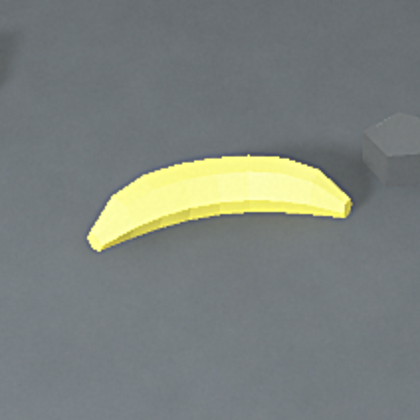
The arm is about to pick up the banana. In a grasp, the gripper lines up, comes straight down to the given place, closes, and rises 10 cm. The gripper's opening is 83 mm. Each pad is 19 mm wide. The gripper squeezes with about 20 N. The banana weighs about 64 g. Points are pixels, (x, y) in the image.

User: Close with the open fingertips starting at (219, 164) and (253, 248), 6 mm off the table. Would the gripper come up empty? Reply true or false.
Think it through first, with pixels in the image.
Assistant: Way in: clear.
The fingers overlap it by 21 mm from their tips.
Width at the pads: 33 mm
Once gripped, the pads press on it head-on.
Weight: about 64 g
Center of mass: (217, 193), 8 mm horizontally from the middle of where it's gripped
The pads can hold that.
Answer: false
